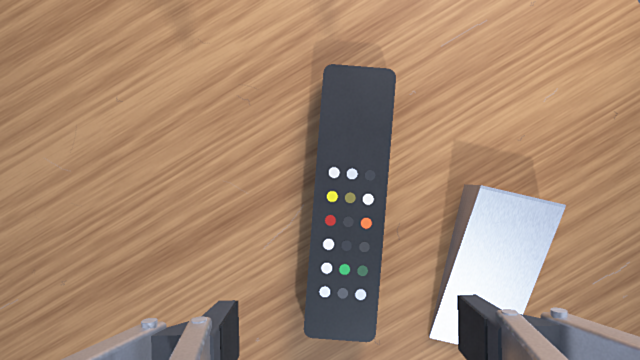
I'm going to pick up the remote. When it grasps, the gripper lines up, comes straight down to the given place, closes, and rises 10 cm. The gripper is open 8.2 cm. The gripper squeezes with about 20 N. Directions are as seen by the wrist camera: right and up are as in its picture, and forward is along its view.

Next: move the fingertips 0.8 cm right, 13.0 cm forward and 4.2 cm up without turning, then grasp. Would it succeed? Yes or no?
Yes

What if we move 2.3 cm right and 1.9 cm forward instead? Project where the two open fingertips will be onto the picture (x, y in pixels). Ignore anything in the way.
(303, 310) and (496, 305)

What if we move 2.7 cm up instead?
(239, 256) and (457, 251)

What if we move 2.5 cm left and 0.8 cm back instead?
(163, 336) and (394, 330)

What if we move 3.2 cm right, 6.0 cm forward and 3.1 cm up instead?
(323, 226) and (478, 222)
